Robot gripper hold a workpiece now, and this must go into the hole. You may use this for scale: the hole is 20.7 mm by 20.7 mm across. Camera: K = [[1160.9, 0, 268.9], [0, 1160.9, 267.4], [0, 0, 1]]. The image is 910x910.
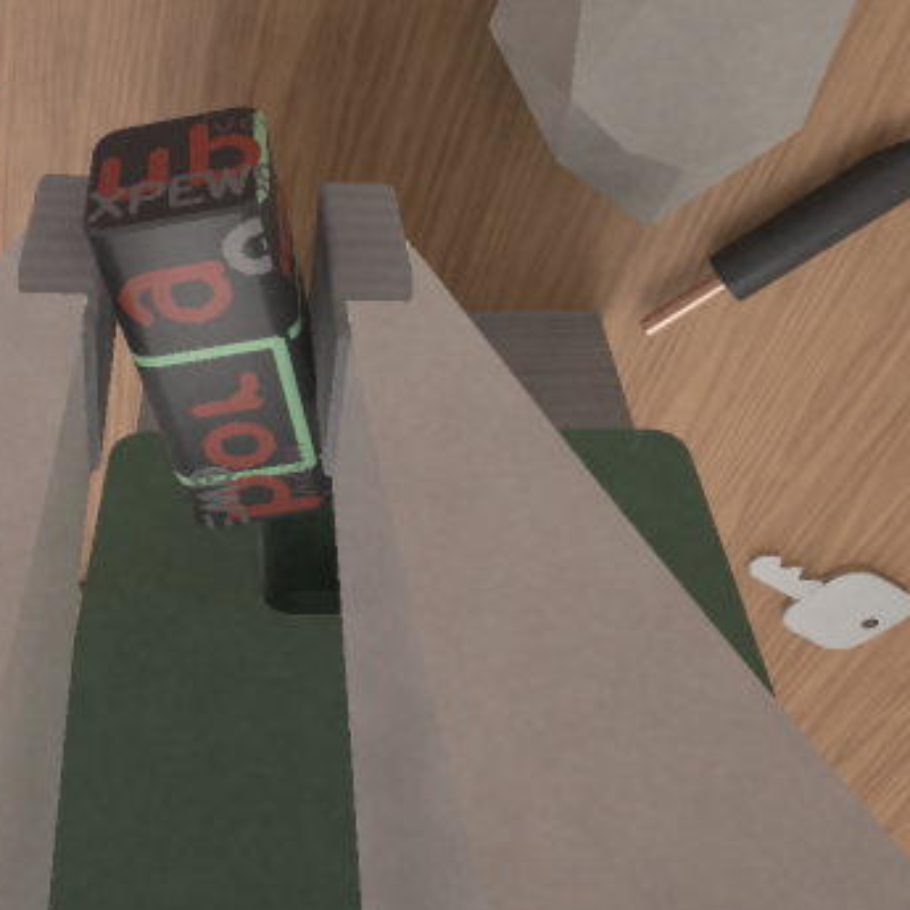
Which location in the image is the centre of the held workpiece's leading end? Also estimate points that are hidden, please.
(265, 462)

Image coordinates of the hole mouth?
(337, 545)

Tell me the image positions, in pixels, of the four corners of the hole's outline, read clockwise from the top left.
(262, 486), (411, 486), (422, 611), (256, 611)

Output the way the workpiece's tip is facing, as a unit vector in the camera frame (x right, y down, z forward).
[0.19, 0.75, 0.63]

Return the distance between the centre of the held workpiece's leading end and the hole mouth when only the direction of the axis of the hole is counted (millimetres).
21

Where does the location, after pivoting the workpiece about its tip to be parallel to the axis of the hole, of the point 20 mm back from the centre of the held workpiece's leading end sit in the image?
(257, 335)

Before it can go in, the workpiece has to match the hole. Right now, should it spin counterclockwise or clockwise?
clockwise

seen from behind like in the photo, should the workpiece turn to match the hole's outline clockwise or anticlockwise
clockwise

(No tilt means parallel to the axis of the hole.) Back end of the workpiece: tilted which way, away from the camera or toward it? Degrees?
Toward the camera, 2°

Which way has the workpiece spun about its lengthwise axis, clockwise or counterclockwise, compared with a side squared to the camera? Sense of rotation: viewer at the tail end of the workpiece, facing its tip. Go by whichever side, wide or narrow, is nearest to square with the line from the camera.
Clockwise

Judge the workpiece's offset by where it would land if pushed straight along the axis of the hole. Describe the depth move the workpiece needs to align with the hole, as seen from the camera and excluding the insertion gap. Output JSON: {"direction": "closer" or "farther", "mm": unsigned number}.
{"direction": "farther", "mm": 4}

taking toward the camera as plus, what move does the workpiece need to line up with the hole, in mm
-4 mm

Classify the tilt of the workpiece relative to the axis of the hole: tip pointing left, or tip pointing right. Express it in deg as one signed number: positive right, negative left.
9

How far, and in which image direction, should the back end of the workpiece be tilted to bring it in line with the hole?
9° to the right
